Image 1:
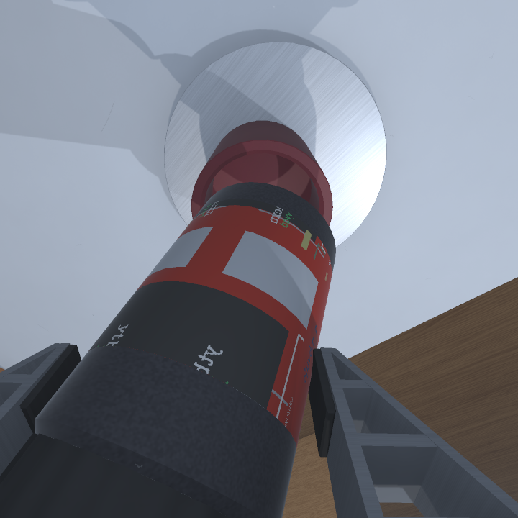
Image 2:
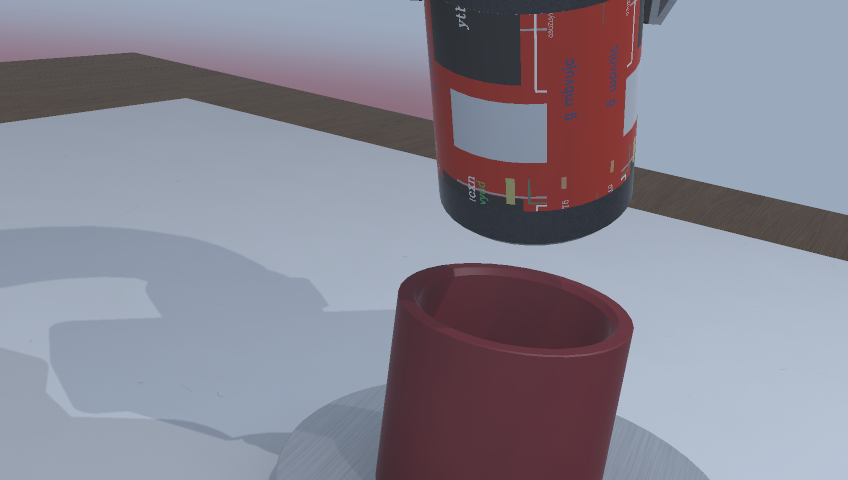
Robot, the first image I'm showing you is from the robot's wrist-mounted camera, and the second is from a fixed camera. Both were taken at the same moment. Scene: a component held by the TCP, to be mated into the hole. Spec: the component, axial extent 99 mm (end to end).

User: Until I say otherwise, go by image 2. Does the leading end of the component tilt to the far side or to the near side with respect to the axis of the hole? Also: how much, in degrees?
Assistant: far side, 20°
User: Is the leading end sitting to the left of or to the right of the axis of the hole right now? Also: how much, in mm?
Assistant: 0 mm
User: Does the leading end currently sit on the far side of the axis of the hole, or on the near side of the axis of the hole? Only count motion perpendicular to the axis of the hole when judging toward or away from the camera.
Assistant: far side
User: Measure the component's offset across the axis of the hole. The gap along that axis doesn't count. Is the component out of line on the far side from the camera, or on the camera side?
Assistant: On the far side from the camera, 3 mm.
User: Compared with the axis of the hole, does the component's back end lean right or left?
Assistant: left
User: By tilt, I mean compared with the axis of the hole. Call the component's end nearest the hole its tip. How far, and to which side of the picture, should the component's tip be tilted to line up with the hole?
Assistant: 8° to the left
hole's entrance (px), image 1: (261, 214)
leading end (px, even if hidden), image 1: (265, 242)
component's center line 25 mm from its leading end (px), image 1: (245, 286)
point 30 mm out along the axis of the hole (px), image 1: (261, 241)
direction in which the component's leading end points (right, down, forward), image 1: [0.31, -0.66, 0.68]
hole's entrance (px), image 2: (515, 304)
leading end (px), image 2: (535, 192)
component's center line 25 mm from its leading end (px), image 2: (534, 120)
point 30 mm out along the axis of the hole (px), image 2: (530, 212)
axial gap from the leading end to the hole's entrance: 36 mm
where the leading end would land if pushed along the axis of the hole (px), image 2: (517, 301)
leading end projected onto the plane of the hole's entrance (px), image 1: (265, 209)
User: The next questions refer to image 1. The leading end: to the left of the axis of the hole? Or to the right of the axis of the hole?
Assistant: right
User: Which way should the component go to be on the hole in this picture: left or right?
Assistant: left
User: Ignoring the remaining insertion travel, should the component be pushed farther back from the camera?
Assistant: Yes.
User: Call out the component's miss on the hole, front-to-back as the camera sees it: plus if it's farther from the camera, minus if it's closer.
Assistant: -2 mm
